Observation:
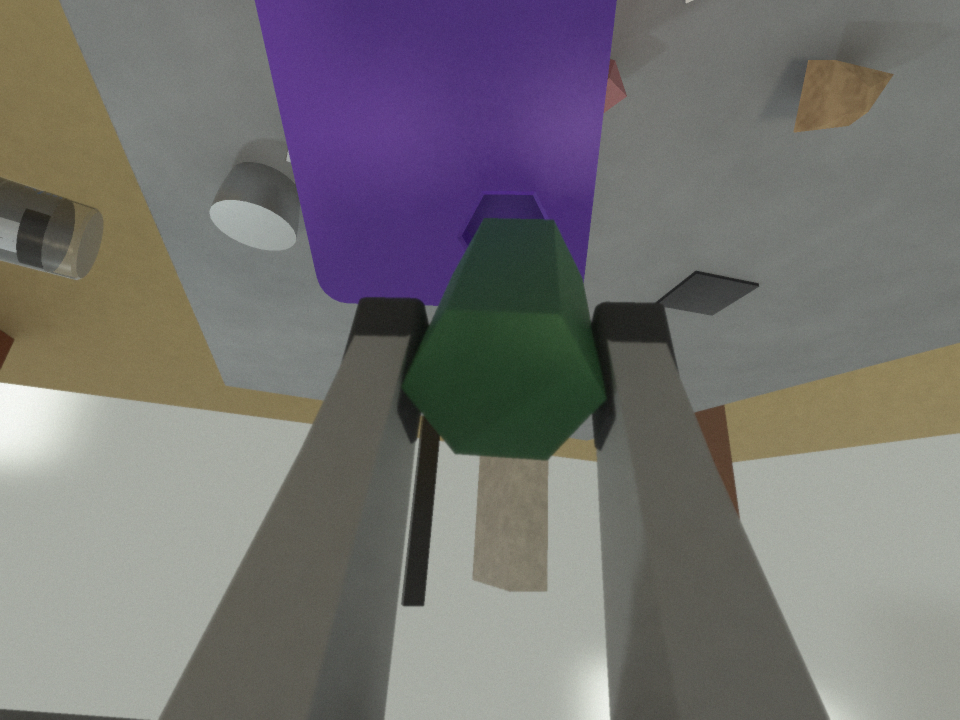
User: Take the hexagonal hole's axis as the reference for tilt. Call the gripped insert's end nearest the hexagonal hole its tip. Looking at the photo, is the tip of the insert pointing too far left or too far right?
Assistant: It's pointing too far right.

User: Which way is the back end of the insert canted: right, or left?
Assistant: It's canted left.

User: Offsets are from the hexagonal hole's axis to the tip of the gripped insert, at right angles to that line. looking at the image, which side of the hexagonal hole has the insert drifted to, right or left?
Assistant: right

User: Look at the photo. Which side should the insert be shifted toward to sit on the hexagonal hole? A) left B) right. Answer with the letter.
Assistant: A

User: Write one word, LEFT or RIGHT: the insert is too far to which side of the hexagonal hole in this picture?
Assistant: RIGHT

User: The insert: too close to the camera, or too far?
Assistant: Too close
